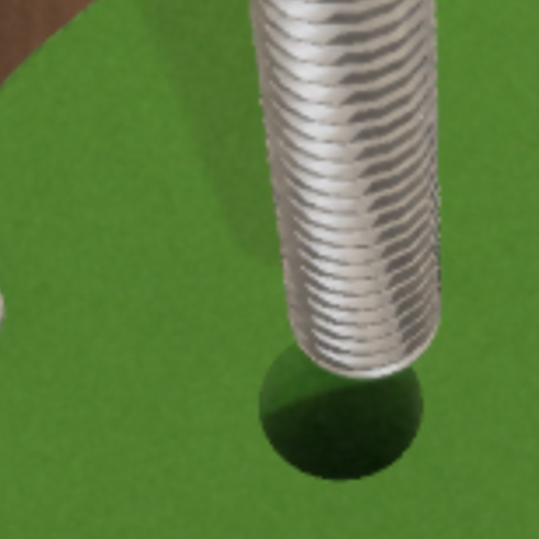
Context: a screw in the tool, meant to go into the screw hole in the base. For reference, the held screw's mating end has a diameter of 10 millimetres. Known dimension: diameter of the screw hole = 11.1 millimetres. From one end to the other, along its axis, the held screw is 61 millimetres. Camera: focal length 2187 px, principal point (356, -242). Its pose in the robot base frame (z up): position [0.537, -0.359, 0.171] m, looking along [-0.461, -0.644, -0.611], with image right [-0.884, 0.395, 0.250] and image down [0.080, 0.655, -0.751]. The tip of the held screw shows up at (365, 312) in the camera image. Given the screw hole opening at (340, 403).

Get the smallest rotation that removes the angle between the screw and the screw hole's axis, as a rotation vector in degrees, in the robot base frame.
[-1, -3, 0]

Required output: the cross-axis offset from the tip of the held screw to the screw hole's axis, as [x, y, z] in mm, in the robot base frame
[1.3, -0.6, -0.4]

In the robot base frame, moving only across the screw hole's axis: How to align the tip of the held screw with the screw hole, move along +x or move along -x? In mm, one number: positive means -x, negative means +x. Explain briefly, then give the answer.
Move right ≈ -1.5 mm, along [-0.88, 0.41, 0.24]
Move farther from the camera ≈ 0.0 mm, along [-0.39, -0.91, 0.11]
x: -1.5 × -0.88 + 0.0 × -0.39 = 1.3 mm
Final answer: -1.3

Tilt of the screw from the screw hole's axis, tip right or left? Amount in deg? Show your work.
Tip at (365, 312)
30 mm back along its center line: (344, 21)
If it were straight, that would be at (371, 21)
The difference has a component of 27.5 px left
At about 18.57 px/mm, that's 27.5 / 18.57 = 1.5 mm
Its tail end leans asin(1.5 / 30) = 3° that way, so its tip points right
Final answer: right, 3°
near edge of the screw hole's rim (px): (339, 480)
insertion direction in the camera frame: [-0.01, 0.70, 0.71]
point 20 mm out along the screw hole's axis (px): (341, 240)
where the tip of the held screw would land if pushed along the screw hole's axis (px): (363, 403)
